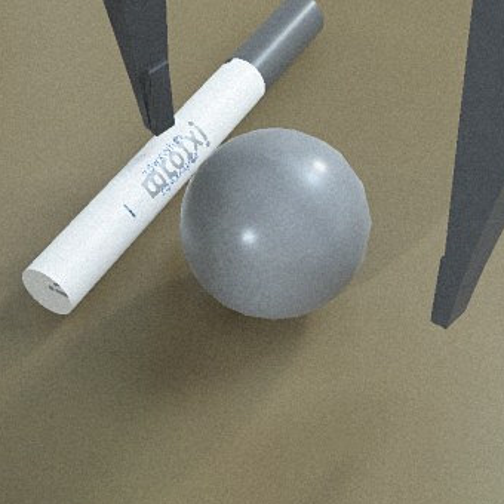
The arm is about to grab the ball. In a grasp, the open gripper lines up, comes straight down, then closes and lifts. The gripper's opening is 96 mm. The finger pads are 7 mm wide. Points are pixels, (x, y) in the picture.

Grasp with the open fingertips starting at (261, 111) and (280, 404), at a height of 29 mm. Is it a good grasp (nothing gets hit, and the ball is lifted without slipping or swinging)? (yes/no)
yes
